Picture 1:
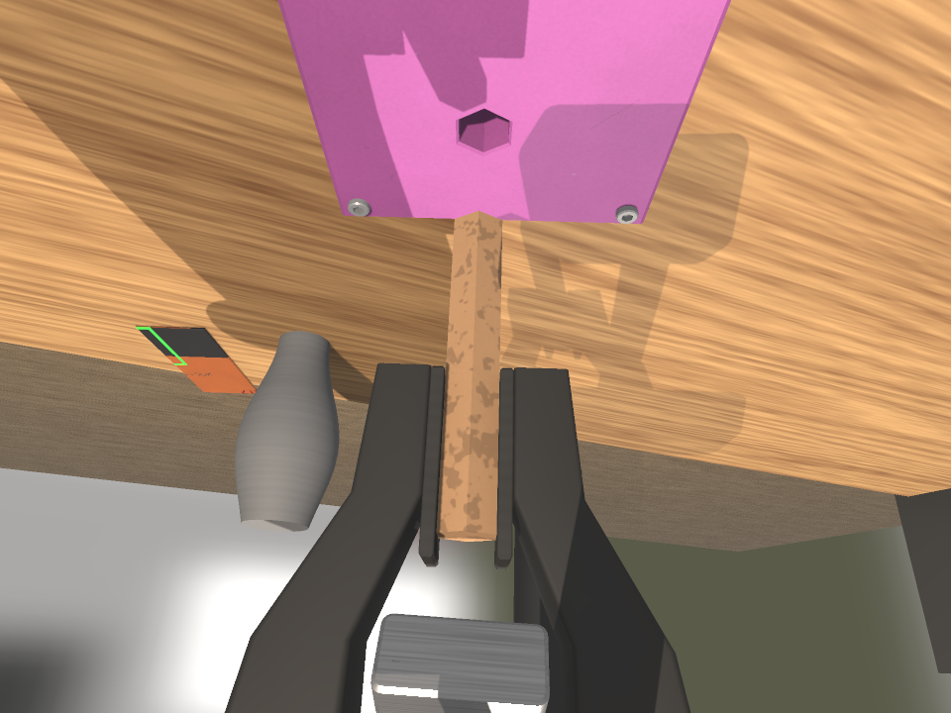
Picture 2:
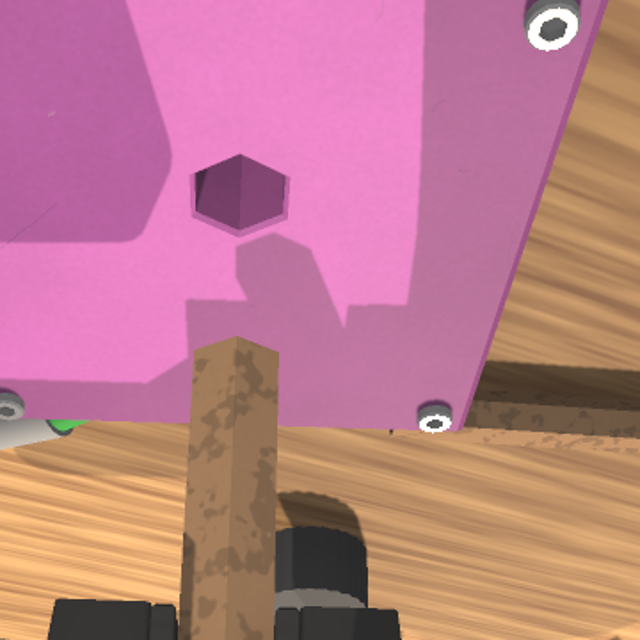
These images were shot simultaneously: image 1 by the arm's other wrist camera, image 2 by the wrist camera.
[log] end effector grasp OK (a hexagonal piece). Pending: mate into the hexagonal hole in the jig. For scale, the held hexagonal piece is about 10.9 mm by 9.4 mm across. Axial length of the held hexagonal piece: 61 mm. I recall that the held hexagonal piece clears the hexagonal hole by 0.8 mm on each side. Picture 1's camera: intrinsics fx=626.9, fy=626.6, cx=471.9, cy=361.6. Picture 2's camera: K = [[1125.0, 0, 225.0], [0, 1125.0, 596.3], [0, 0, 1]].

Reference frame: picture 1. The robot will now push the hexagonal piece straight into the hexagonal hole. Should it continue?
Yes. It's lined up and straight, so slide it straight in.
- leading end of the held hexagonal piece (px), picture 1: (478, 227)
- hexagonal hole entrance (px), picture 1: (483, 133)
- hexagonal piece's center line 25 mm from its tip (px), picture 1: (474, 338)
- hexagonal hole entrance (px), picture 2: (239, 197)
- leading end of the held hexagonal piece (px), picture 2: (236, 365)
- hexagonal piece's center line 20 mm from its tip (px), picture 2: (230, 520)
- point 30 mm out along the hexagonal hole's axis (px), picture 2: (231, 401)
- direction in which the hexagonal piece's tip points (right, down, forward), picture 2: [0.04, -0.91, 0.42]
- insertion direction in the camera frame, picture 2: [0.04, -0.91, 0.42]
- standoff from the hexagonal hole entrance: 25.2 mm
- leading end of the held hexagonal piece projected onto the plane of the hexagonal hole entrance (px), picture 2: (242, 197)
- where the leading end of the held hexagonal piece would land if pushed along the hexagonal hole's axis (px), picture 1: (482, 133)
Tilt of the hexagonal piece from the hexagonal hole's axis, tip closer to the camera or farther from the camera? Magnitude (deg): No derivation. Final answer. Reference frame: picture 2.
0°
